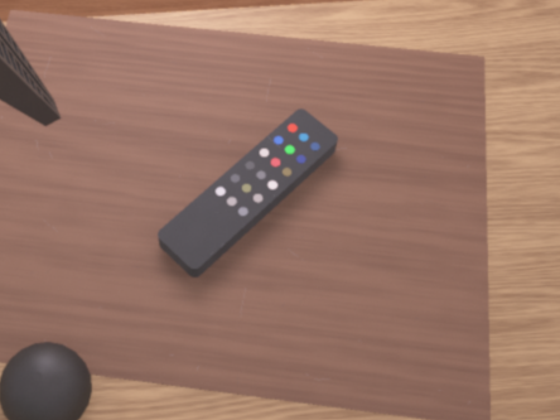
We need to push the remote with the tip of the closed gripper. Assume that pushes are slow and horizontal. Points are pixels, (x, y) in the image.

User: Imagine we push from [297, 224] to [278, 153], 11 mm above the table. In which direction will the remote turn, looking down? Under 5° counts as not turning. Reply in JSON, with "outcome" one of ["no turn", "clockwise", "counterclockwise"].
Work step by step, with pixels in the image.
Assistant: In the image, it goes mostly up.
The center of mass is at [249, 190].
The push's line passes right of the center of mass.
Pushing up, right of the center of mass, turns it counterclockwise.
Answer: {"outcome": "counterclockwise"}
